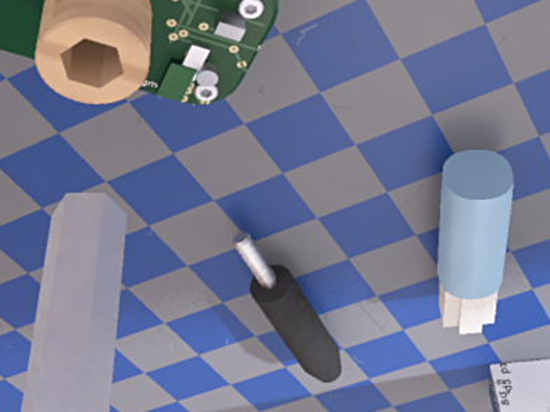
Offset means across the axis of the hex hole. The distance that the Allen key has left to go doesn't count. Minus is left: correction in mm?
-1.9 mm
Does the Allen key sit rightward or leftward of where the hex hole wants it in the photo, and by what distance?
Rightward, 1.9 mm
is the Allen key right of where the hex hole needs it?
yes
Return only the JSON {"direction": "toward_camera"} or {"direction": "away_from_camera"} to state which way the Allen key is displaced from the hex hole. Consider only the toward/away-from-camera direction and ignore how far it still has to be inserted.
{"direction": "toward_camera"}
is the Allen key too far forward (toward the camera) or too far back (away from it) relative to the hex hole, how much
too far forward, 1.9 mm
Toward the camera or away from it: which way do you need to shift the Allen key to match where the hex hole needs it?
Away
